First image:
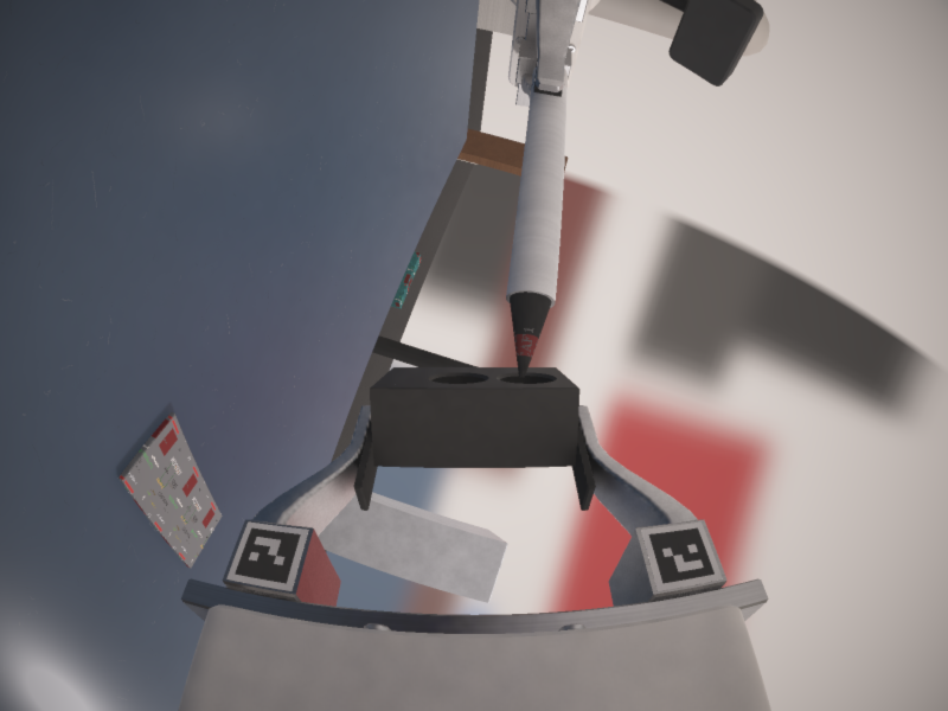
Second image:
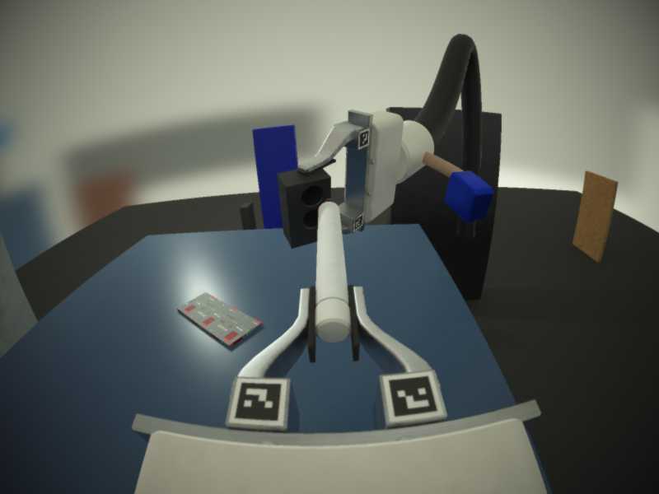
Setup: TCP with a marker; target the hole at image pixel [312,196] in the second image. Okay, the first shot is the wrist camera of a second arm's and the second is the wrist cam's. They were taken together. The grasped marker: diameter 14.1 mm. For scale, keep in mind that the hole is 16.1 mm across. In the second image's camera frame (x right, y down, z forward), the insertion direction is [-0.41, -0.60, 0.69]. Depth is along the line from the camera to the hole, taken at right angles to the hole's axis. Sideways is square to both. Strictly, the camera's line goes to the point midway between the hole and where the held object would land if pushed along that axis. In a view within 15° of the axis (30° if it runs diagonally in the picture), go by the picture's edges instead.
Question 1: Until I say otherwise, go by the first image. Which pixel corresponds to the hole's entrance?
(526, 377)

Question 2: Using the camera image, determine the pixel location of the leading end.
(521, 377)

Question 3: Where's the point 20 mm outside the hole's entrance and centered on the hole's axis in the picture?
(527, 309)

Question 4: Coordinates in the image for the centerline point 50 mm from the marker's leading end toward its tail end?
(538, 220)

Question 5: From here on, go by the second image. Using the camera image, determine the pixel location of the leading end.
(328, 197)

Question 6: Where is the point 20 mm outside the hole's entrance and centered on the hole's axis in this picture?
(323, 210)

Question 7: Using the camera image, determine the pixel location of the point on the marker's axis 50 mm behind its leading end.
(329, 231)

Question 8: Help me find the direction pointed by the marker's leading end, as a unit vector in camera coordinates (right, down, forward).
[-0.02, -0.54, 0.84]

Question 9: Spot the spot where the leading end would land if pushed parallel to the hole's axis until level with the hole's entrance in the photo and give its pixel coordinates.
(327, 196)

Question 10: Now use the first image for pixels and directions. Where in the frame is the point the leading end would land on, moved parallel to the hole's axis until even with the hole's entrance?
(521, 385)

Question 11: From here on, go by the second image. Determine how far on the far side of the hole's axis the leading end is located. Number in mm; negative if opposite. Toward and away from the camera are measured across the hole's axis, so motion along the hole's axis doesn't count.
8.3

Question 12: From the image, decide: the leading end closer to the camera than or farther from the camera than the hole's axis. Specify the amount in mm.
Farther, 8.3 mm

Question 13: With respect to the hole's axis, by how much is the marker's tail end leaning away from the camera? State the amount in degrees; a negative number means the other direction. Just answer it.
-20

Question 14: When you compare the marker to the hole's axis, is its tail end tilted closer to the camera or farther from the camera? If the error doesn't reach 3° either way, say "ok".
Closer

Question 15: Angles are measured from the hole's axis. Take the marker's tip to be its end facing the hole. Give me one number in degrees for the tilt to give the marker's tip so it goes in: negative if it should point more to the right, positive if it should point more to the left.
+15°

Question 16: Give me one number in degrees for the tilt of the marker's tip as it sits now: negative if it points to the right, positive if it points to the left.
-15°

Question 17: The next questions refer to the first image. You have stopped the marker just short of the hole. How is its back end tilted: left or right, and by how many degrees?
Right, 6°

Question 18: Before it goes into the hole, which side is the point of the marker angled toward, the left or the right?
It's angled toward the left.

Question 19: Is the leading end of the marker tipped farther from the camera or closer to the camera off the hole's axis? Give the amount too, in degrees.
Closer, 24°

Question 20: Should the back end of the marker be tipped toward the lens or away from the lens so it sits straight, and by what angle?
Toward the lens, 24°
